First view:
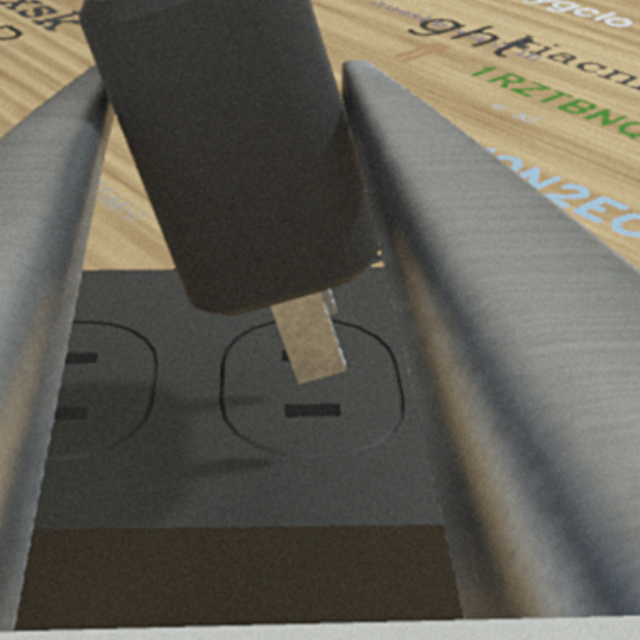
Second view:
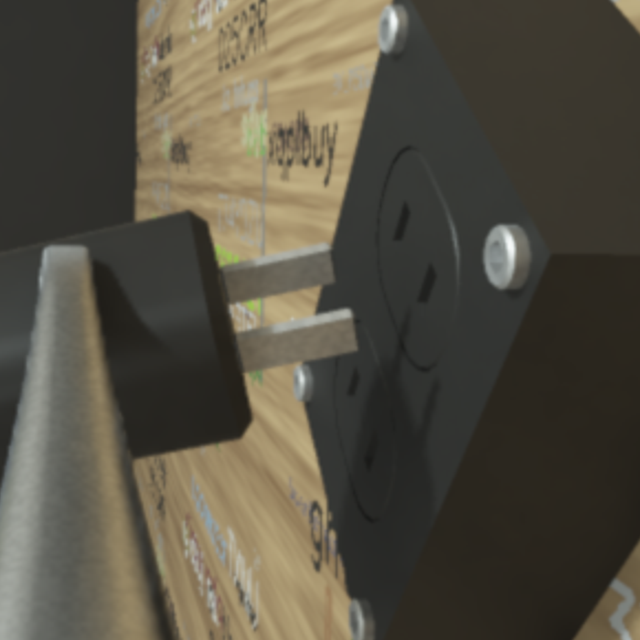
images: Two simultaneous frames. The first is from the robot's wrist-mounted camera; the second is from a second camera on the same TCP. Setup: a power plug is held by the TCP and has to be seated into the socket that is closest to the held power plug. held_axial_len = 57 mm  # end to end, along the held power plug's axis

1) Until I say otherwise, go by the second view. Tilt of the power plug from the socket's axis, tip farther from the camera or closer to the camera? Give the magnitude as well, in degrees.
11° closer
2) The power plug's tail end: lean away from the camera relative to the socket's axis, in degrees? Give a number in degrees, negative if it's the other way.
11
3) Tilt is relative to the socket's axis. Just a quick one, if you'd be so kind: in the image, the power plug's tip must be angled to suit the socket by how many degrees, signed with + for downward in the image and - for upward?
+13°
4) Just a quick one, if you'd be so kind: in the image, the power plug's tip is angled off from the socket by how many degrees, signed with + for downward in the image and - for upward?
-13°
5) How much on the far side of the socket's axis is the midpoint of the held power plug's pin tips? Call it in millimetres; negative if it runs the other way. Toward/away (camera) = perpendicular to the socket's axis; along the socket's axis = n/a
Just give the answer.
-6
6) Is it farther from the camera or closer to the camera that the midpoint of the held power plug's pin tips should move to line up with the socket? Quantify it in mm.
6 mm farther
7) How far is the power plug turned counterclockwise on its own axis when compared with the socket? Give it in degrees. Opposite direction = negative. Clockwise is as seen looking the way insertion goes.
1
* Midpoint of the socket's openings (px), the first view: (310, 381)
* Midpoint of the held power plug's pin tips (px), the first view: (319, 346)
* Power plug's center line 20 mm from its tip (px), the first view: (274, 219)
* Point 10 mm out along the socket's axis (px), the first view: (310, 321)
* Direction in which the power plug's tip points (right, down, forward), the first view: [0.30, 0.89, 0.35]
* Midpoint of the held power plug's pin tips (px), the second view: (344, 294)
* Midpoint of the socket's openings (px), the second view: (413, 256)
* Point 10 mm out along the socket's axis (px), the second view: (341, 256)
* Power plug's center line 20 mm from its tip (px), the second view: (195, 326)
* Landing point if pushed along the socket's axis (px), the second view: (431, 294)
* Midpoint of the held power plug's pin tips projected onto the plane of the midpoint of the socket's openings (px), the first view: (318, 418)
